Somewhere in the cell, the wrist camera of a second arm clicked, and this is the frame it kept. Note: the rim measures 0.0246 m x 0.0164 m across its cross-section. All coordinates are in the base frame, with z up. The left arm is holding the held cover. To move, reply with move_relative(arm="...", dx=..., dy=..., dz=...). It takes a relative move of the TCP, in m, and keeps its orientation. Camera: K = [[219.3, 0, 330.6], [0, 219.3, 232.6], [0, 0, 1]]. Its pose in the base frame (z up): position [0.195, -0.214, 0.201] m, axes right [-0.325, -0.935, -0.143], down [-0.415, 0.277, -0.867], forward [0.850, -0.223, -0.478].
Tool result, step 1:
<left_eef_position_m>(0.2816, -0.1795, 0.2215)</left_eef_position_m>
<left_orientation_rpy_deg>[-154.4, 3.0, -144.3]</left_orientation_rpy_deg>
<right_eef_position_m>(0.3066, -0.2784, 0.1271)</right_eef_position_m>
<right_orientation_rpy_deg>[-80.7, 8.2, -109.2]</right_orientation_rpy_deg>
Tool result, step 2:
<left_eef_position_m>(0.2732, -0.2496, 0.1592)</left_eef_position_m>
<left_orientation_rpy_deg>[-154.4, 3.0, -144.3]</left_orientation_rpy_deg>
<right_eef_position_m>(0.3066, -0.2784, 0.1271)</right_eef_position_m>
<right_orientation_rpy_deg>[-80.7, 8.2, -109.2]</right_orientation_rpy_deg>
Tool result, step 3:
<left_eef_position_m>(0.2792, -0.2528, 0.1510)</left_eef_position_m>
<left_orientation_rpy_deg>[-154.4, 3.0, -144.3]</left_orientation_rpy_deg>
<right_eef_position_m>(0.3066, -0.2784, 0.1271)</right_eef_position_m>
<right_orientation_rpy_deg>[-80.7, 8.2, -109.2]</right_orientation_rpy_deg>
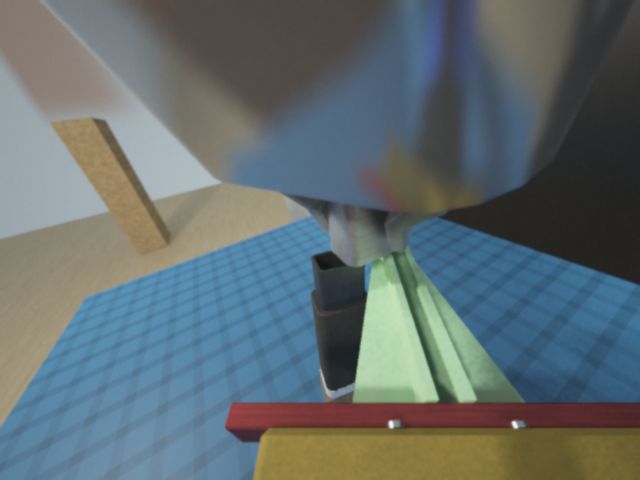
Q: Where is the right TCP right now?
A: (0.3066, -0.2784, 0.1271)
